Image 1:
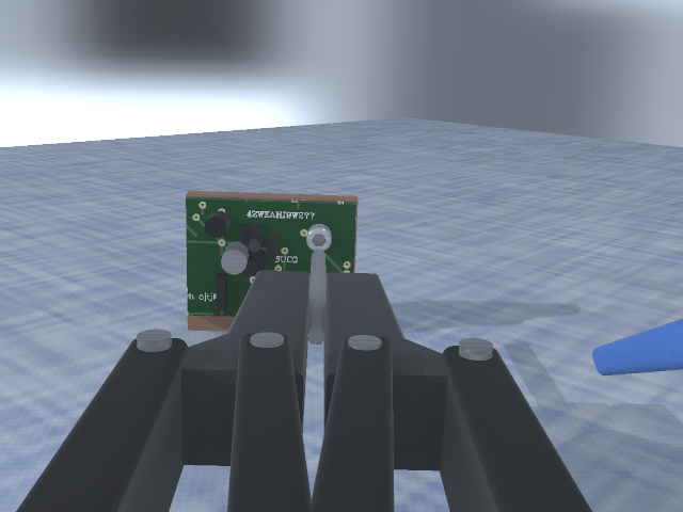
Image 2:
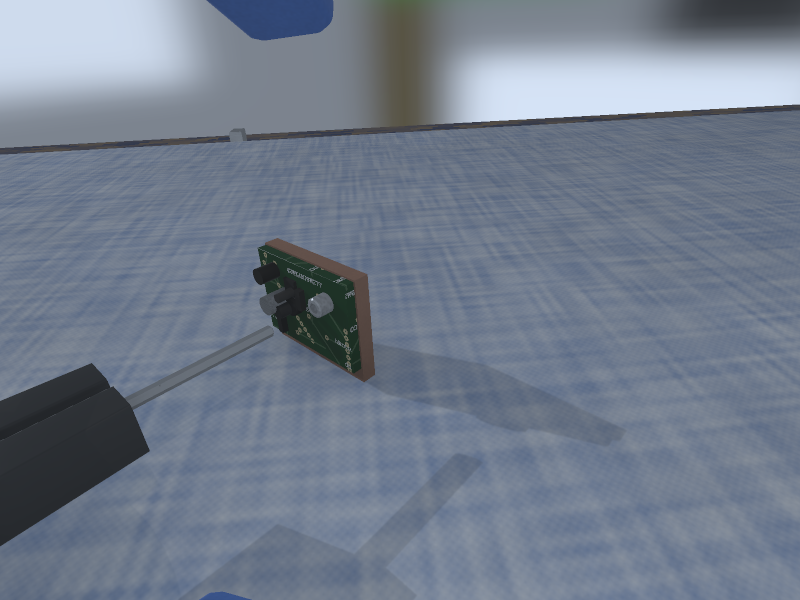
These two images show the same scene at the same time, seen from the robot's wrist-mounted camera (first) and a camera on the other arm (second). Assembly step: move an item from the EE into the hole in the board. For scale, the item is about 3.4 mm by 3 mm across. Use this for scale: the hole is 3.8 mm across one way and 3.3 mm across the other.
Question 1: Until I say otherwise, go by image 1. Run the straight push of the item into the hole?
Yes. It's lined up and straight, so guide it straight in.
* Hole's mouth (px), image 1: (319,240)
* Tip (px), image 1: (318,254)
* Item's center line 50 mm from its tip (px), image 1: (316,325)
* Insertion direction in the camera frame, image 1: [-0.02, -0.26, 0.97]
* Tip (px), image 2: (271,330)
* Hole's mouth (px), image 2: (313,308)
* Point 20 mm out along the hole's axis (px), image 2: (257,337)
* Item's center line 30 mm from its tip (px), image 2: (168,383)
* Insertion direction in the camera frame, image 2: [0.67, -0.39, 0.63]
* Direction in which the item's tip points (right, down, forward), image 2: [0.67, -0.39, 0.63]
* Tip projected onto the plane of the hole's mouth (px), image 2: (313,308)
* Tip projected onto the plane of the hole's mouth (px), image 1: (319,239)
